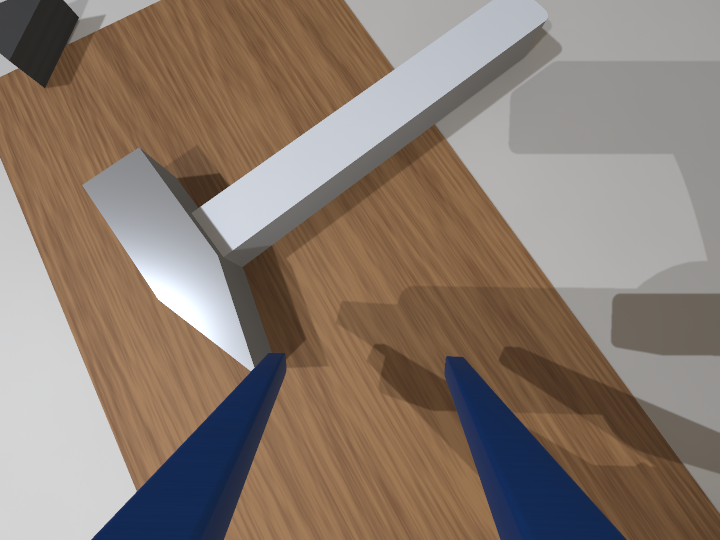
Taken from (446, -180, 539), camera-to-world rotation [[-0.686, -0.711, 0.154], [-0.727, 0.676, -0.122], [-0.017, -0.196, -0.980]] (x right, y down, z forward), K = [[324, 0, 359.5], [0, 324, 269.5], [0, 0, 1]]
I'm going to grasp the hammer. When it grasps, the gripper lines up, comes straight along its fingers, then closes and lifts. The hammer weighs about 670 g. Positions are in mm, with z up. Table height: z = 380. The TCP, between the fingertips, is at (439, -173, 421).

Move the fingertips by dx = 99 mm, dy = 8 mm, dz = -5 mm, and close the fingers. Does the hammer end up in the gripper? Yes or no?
No

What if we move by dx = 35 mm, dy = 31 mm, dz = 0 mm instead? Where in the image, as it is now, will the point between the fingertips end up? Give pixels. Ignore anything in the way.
(234, 350)

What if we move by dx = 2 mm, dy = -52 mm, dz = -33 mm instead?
(442, 276)
